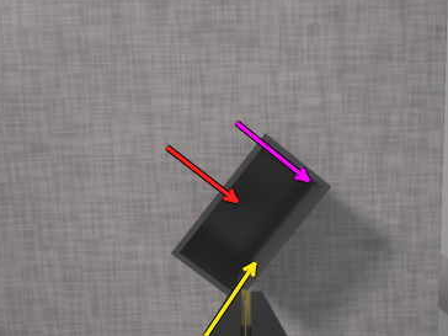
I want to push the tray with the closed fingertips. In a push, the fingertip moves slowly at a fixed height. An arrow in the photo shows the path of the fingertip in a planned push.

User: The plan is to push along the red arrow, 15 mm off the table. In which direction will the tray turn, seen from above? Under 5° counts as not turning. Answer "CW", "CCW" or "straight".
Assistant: straight
